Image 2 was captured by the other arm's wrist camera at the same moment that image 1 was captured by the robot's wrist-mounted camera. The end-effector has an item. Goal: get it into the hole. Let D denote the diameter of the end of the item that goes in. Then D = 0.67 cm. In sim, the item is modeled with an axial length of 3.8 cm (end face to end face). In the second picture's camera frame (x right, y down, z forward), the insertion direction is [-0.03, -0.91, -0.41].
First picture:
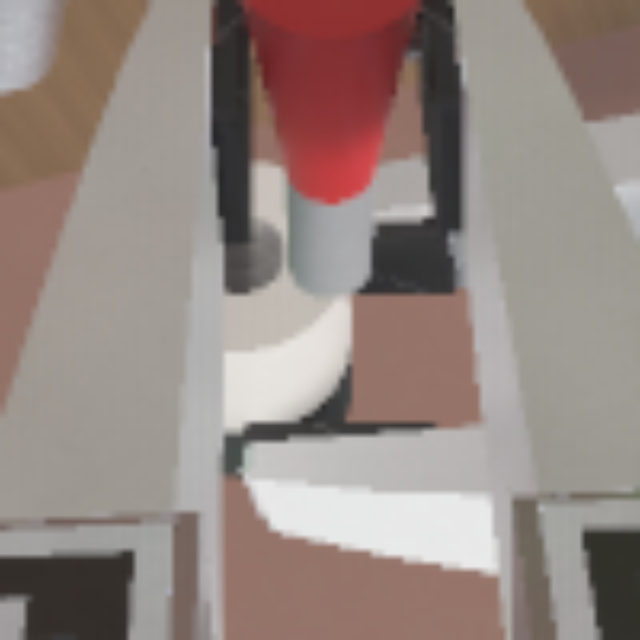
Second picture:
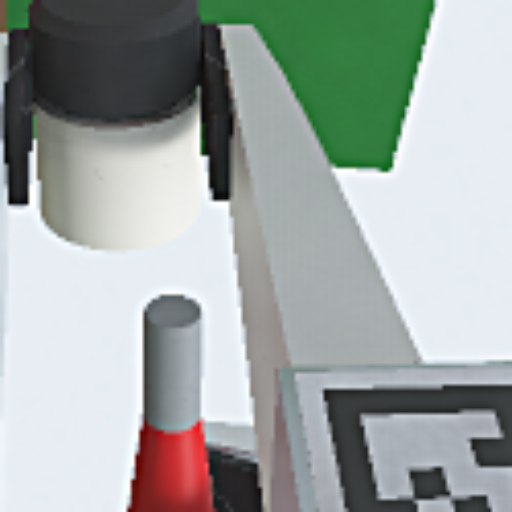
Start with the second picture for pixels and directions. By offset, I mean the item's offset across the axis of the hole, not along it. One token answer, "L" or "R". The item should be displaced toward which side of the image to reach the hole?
L
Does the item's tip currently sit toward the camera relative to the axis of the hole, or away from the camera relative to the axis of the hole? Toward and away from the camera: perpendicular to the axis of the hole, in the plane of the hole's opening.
toward
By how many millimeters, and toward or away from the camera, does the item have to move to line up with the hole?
8.0 mm away from the camera.
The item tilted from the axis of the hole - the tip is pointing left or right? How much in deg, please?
1.2° right
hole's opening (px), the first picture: (240, 253)
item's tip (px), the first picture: (329, 263)
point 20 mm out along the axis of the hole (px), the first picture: (226, 122)
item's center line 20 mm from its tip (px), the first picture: (330, 119)
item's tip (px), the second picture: (173, 311)
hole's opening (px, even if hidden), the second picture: (119, 205)
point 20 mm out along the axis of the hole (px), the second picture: (124, 347)
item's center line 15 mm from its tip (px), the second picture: (171, 419)
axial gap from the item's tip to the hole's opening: 8.8 mm
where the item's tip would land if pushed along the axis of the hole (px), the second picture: (172, 244)
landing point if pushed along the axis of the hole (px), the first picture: (331, 317)
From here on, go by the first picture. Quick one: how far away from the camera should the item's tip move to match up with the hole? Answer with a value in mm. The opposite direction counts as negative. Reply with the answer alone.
6.7
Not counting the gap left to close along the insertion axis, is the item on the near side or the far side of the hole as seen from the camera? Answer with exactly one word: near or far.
near
